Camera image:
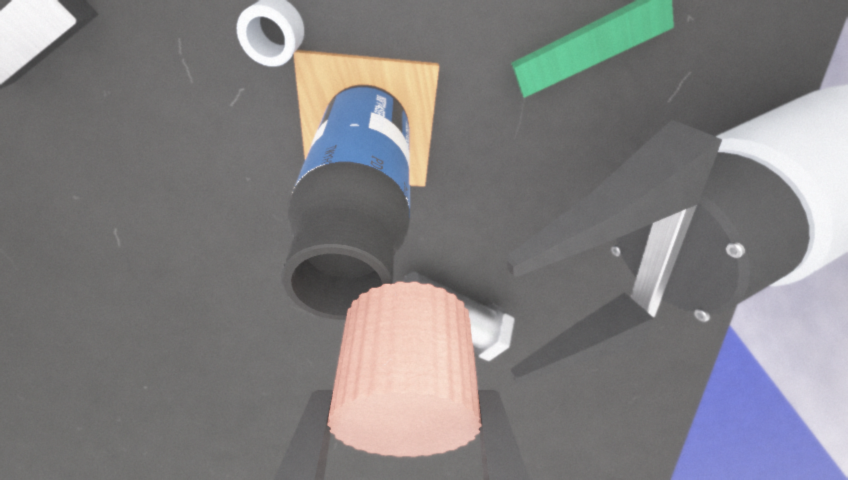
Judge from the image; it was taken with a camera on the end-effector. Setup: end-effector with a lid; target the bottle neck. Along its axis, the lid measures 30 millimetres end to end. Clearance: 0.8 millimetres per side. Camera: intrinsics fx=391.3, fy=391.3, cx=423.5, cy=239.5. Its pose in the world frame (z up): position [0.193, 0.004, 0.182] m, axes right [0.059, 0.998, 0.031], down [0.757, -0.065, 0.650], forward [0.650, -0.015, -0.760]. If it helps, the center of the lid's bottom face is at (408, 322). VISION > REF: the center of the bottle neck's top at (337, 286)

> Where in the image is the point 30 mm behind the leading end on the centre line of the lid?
(404, 427)

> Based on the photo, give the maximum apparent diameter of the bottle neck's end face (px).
107 px

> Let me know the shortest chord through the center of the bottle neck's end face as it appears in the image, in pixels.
71 px

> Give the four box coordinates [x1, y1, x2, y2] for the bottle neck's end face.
[283, 247, 390, 319]

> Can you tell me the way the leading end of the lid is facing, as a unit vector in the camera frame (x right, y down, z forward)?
[0.00, -0.67, 0.74]

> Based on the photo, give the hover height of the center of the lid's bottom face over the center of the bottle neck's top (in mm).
3.4 mm

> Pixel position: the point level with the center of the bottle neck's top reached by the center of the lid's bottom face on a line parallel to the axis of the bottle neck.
(408, 313)

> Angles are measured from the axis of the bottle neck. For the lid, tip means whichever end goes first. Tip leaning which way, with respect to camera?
Toward the camera.

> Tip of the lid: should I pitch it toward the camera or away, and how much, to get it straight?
Away, 2.0°

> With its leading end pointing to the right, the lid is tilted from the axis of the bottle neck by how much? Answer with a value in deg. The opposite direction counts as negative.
+1.5

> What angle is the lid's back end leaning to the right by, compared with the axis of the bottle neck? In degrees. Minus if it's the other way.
-1.5

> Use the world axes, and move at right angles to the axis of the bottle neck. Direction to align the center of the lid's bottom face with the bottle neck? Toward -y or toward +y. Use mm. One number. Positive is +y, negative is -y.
-18.6

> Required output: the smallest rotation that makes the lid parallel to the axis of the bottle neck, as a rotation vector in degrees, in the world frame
[-2, -2, 0]

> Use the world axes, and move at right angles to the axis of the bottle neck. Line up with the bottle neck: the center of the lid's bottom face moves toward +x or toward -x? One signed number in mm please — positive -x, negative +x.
+13.6

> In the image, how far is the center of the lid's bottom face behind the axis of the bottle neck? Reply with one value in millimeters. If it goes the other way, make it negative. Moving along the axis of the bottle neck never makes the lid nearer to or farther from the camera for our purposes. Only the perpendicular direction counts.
+9.7

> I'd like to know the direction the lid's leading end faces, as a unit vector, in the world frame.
[-0.03, 0.03, -1.00]

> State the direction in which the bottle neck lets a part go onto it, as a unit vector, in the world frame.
[0.00, 0.00, -1.00]

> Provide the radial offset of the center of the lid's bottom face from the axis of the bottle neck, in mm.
23.0 mm
